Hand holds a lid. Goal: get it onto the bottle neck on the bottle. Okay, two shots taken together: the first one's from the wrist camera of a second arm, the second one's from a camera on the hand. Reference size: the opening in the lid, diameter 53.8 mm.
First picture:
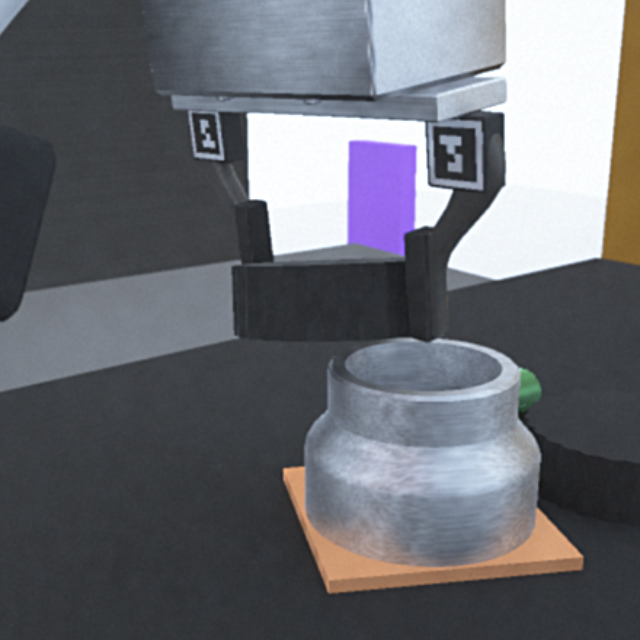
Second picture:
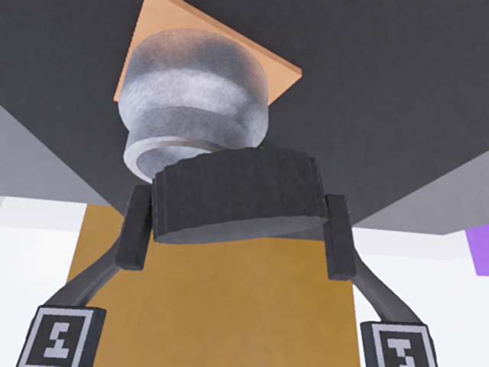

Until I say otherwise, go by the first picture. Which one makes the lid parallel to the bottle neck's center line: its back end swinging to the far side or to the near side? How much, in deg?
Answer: Near side, 11 degrees
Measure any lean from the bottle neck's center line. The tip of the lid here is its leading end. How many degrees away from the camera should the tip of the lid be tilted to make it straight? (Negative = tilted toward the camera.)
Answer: 11°
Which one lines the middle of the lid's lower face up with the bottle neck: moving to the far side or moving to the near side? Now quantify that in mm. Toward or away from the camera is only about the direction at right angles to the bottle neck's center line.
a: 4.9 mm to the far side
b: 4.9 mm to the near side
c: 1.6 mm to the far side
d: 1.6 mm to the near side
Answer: b
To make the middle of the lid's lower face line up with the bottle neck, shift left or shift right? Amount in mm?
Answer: Right, 23.3 mm
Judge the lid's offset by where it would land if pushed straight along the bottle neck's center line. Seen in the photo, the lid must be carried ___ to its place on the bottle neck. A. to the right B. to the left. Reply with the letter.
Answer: A
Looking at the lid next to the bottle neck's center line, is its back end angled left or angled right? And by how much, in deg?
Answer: Left, 2 degrees
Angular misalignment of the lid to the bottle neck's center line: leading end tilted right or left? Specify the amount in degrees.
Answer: Right, 2 degrees
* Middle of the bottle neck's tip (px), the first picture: [422, 364]
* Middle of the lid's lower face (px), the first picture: [338, 330]
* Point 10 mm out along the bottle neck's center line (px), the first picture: [423, 329]
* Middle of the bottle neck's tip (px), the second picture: [189, 172]
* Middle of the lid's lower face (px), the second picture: [236, 180]
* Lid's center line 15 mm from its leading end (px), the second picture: [241, 220]
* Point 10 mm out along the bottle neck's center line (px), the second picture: [186, 194]
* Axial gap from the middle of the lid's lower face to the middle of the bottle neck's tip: 8.0 mm
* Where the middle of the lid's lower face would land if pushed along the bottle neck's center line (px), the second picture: [237, 160]
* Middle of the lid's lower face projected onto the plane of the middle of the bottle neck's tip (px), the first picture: [338, 357]
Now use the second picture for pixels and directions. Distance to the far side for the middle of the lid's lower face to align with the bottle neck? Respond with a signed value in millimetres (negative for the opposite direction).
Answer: 14.9
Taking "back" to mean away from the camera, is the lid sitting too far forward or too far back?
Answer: too far forward
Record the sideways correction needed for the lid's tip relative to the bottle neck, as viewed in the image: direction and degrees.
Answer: Right, 10°
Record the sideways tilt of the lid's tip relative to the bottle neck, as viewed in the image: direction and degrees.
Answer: Left, 10°
